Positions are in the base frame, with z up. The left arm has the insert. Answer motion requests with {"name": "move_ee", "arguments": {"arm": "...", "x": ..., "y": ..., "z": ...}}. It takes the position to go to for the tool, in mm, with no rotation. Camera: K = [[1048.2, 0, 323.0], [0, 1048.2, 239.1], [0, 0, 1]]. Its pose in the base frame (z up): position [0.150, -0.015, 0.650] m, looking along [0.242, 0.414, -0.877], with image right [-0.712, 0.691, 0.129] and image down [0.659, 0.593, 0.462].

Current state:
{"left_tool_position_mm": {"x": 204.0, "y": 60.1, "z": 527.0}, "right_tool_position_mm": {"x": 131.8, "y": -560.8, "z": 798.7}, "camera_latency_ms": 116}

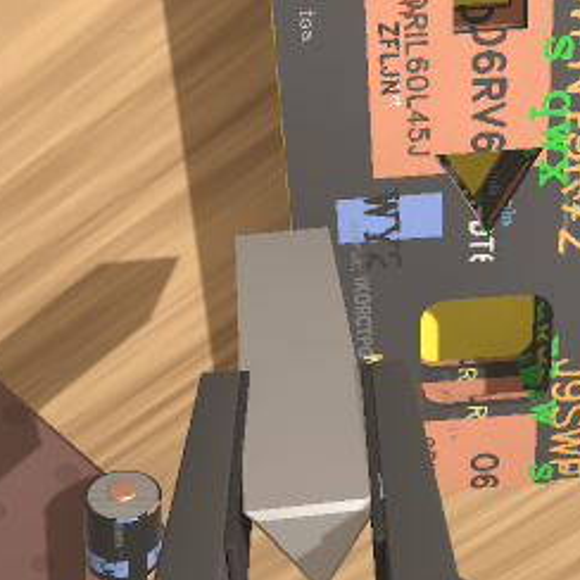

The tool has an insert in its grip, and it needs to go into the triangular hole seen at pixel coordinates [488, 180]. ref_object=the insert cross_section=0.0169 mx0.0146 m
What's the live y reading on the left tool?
60.1 mm
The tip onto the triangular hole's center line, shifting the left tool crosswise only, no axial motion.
{"name": "move_ee", "arguments": {"arm": "left", "x": 169.7, "y": 80.7, "z": 530.8}}
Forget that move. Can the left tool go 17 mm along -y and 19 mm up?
{"name": "move_ee", "arguments": {"arm": "left", "x": 204.0, "y": 43.1, "z": 546.0}}
